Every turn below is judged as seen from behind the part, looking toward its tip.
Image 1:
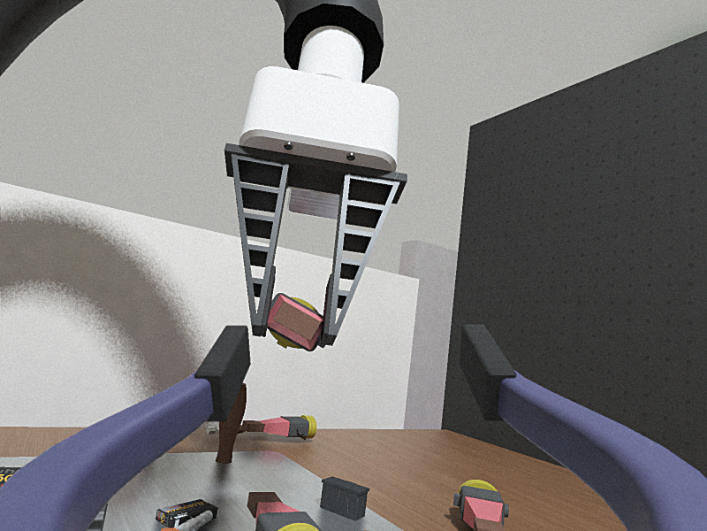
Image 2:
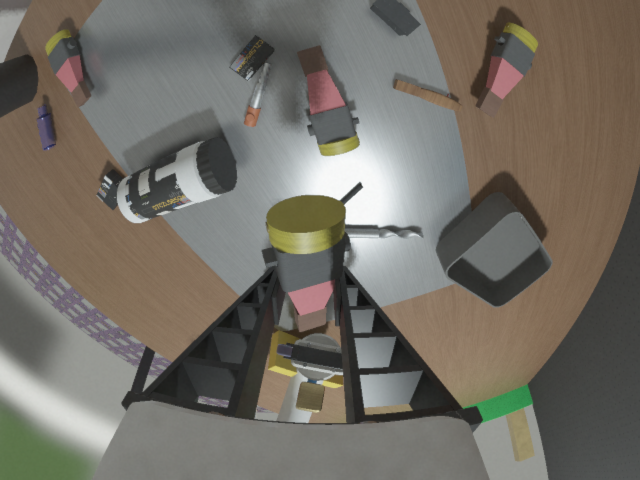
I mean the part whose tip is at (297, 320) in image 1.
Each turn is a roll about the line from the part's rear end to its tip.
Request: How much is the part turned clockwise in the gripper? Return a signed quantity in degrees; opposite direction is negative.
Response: -22

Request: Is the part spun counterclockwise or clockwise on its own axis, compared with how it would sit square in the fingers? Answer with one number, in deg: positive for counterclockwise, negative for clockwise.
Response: 22

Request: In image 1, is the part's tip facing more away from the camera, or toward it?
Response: toward
